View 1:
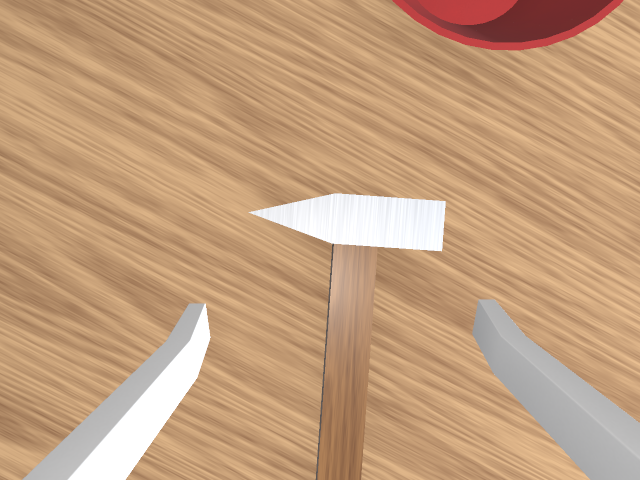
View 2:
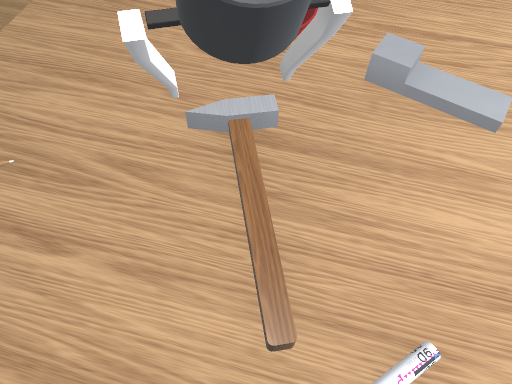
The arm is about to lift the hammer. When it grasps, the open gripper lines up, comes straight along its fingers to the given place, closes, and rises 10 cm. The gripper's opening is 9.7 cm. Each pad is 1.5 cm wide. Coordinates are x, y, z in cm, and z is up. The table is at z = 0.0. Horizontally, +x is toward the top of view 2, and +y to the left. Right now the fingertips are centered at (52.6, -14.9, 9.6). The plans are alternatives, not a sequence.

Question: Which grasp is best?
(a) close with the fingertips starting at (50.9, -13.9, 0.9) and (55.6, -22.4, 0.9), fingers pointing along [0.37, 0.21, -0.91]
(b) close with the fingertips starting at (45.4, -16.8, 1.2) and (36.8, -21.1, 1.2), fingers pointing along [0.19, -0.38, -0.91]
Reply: (a)

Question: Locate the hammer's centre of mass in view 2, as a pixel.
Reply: (242, 126)

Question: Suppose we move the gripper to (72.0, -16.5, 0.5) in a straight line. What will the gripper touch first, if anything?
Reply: The bowl
